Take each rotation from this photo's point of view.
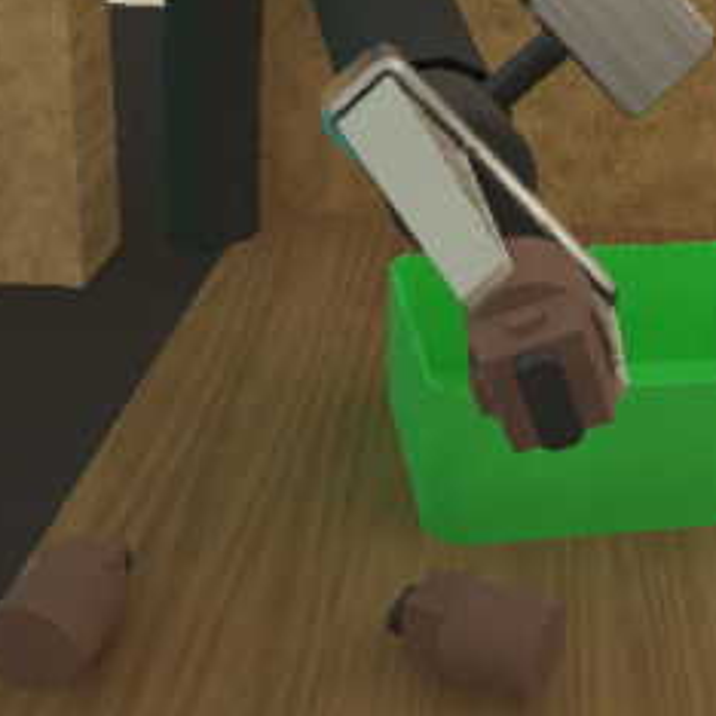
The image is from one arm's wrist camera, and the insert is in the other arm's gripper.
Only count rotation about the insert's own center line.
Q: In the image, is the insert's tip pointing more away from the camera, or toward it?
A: toward

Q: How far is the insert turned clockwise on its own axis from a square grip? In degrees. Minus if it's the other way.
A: 22.5

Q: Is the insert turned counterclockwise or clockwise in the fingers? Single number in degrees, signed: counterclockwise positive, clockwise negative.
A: -22.5
